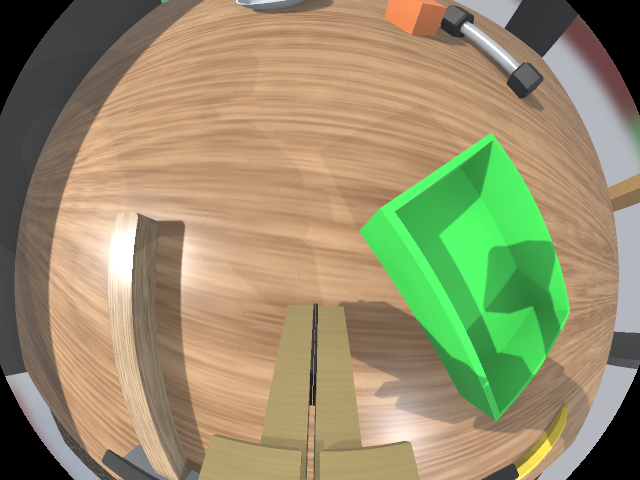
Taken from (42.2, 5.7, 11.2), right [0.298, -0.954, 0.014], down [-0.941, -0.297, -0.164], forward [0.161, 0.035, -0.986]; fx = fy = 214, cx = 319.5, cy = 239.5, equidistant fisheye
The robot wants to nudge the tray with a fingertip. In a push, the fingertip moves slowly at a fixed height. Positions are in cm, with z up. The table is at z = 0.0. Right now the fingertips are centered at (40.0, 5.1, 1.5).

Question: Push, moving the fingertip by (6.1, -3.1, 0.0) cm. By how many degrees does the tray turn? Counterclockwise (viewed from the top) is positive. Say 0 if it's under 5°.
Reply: -21
